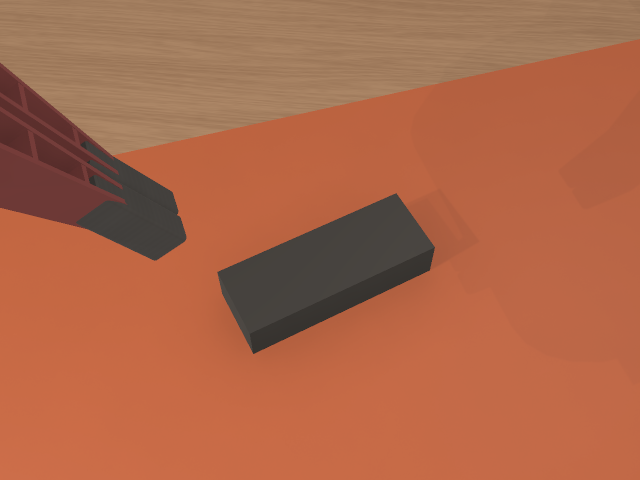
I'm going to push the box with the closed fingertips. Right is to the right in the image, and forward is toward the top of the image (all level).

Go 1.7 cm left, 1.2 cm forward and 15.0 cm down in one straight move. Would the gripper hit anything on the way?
Yes.
